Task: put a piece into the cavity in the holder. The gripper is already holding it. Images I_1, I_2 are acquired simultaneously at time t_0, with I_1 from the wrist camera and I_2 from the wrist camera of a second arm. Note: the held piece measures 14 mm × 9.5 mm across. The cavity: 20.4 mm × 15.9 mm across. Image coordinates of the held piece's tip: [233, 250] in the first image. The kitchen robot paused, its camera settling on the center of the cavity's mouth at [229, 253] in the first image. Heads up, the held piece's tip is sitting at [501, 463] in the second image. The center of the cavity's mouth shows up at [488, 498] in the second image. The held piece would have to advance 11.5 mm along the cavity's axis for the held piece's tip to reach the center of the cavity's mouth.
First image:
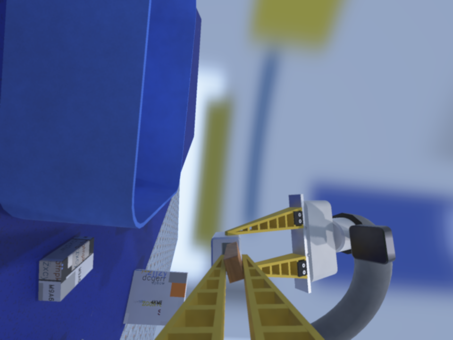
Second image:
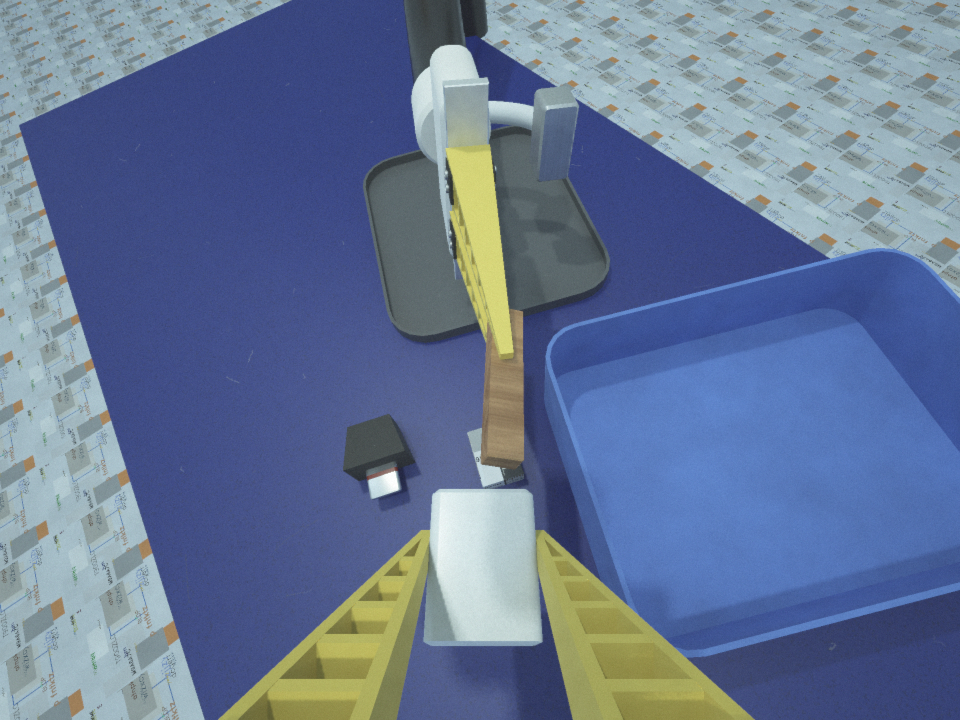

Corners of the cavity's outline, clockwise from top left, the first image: [221, 242], [236, 242], [237, 264], [221, 264]
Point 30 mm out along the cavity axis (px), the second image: [487, 423]
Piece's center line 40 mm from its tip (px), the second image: [503, 372]
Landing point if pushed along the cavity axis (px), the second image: [502, 493]
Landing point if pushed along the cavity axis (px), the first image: [233, 247]
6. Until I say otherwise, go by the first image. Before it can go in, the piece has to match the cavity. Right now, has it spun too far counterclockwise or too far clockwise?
counterclockwise
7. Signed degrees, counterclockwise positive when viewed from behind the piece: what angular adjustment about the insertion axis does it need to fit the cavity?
-15.0
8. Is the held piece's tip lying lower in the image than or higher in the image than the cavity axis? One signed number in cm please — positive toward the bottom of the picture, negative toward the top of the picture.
-0.53
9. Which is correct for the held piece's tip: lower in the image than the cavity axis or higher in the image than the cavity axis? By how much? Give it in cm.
Higher, 0.53 cm
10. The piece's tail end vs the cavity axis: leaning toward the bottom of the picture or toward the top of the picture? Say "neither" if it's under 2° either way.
Up
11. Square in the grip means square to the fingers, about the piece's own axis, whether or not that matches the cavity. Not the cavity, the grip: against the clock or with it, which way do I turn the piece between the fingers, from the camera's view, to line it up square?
with
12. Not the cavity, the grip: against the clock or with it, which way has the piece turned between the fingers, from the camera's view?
against
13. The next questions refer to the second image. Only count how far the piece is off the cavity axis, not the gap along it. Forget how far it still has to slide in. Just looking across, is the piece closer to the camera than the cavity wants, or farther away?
closer
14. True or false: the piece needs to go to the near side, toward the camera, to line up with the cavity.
False
